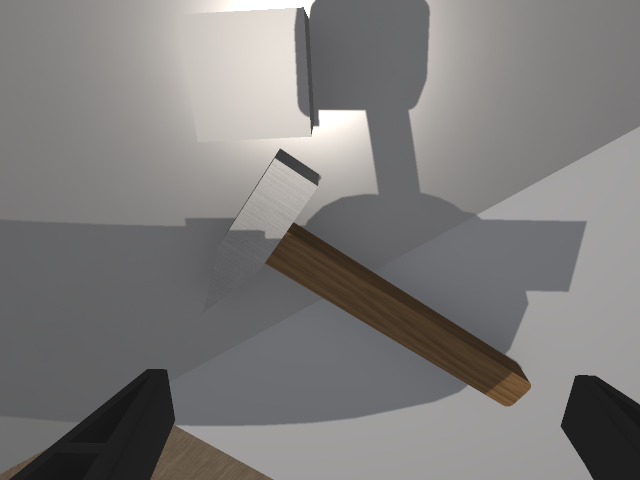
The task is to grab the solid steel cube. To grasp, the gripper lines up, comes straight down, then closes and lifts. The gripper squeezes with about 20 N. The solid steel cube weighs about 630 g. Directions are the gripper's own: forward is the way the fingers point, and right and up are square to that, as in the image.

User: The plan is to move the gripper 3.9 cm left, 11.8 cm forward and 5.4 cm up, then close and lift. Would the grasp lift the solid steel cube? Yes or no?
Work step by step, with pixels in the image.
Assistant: Open fingertips: (157, 98) and (362, 100)
Their height above the table: 1.5 cm
Way in: clear.
The fingers overlap it by 2.9 cm from their tips.
Width at the pads: 4.3 cm
Once gripped, the pads press on it head-on.
Weight: about 630 g
Center of mass: (256, 76), 1.0 cm horizontally from the middle of where it's gripped
The pads can hold that.
Answer: Yes
